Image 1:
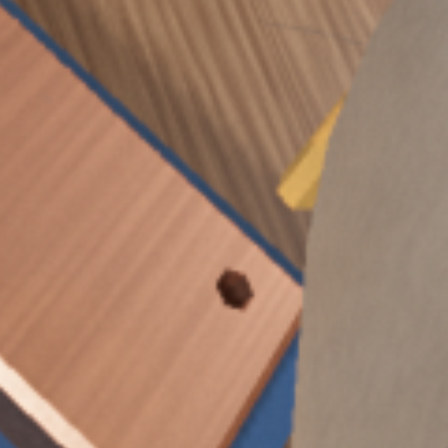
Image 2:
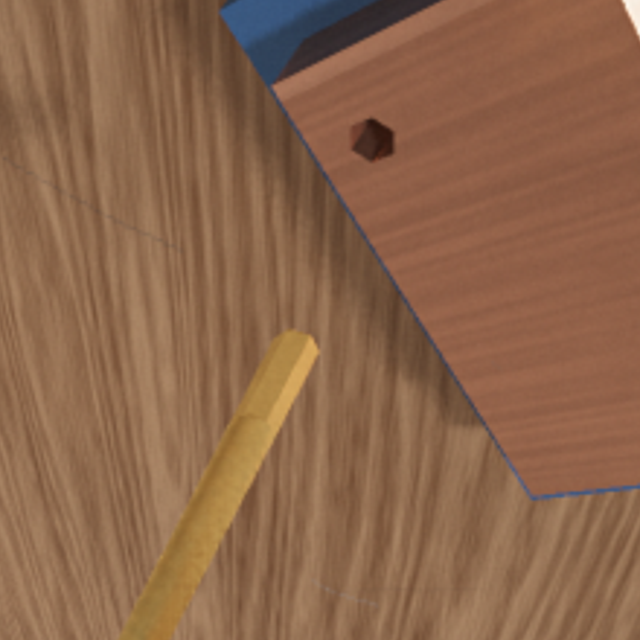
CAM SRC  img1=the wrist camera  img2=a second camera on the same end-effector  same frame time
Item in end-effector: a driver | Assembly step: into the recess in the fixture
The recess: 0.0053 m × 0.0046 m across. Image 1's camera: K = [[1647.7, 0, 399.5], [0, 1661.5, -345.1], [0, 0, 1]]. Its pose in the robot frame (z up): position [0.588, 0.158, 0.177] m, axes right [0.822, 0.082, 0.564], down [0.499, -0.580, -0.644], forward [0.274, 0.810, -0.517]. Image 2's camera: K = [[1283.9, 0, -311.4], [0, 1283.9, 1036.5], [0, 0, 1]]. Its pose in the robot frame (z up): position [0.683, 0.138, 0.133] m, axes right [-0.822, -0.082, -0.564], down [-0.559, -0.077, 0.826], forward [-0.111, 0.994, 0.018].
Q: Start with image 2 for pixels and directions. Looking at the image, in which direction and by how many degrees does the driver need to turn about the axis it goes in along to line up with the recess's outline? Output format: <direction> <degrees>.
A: clockwise 16

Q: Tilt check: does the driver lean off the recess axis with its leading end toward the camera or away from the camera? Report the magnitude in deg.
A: Toward, 1 degree

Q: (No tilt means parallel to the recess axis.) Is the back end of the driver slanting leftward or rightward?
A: It slants rightward.

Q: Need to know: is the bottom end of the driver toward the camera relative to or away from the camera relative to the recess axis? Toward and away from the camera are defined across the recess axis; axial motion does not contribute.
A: Toward

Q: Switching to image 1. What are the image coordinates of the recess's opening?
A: (235, 289)

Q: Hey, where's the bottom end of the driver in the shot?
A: (295, 192)

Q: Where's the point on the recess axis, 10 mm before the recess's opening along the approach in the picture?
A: (279, 250)

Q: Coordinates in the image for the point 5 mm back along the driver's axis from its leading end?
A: (315, 167)

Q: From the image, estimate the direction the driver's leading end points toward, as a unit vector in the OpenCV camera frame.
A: [-0.45, 0.70, 0.55]

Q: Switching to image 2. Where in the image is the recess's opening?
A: (371, 140)

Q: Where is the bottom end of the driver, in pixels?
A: (297, 342)

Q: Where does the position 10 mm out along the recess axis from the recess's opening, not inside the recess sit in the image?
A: (316, 221)

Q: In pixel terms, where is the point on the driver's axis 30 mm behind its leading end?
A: (161, 605)

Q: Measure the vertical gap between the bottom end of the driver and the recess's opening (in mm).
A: 22.0 mm

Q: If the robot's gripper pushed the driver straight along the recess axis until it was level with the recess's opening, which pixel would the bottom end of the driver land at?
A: (420, 163)

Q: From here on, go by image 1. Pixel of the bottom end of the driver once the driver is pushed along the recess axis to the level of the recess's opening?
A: (194, 284)

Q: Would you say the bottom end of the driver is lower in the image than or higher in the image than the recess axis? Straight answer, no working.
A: Higher
